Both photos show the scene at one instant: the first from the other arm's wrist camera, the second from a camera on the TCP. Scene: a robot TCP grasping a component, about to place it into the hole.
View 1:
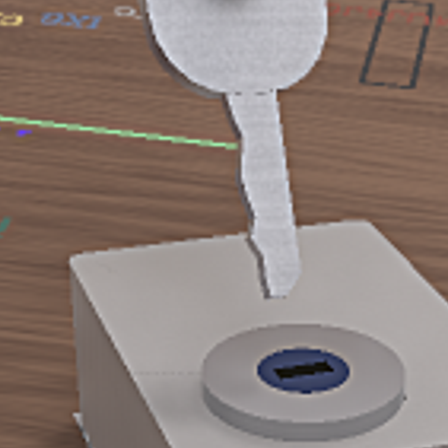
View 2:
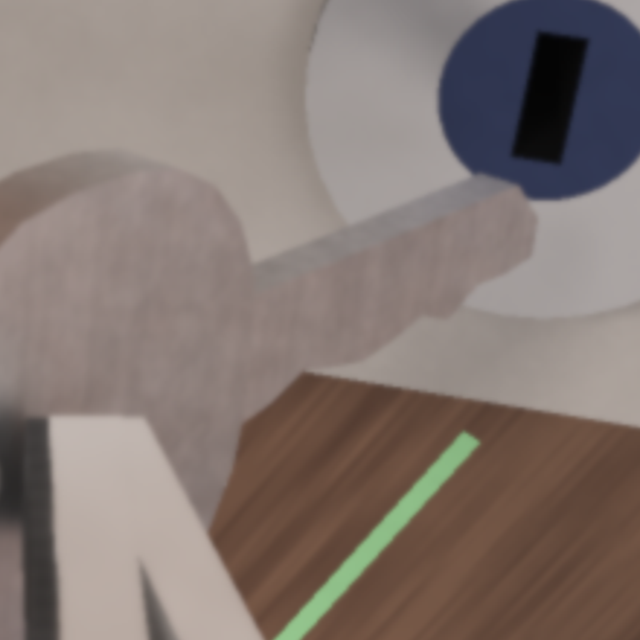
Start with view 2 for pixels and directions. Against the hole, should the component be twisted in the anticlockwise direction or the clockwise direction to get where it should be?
clockwise

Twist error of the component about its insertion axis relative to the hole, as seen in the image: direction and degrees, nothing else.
counterclockwise 4°

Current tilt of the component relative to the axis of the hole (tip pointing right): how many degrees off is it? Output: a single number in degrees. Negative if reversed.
31

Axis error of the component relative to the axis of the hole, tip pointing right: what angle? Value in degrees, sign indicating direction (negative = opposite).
31

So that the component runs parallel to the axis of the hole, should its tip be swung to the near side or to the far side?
near side

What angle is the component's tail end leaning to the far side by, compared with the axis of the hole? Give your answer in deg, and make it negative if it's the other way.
-9

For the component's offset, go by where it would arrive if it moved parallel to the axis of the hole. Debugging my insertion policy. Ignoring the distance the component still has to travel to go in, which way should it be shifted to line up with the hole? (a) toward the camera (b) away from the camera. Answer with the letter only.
a

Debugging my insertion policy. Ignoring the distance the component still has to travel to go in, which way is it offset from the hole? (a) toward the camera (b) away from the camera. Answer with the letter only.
b
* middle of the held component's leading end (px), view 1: (275, 297)
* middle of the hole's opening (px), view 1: (303, 370)
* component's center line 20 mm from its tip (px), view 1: (256, 159)
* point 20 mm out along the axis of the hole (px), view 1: (306, 246)
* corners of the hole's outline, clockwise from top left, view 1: (273, 369), (326, 361), (334, 371), (280, 379)
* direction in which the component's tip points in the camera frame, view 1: [0.14, 0.99, 0.07]
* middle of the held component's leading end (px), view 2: (516, 230)
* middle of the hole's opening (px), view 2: (549, 98)
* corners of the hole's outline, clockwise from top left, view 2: (537, 30), (589, 38), (561, 164), (510, 156)
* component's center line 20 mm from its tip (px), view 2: (321, 315)
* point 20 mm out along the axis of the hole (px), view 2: (551, 226)
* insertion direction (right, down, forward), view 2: [0.18, -0.50, 0.85]
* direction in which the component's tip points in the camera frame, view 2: [0.67, -0.31, 0.67]
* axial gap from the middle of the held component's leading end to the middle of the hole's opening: 11.9 mm
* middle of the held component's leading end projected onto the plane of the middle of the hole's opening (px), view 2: (517, 155)
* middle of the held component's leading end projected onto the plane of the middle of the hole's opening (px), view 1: (275, 370)

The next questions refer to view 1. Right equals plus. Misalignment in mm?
-4.3 mm

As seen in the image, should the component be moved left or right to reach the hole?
Right
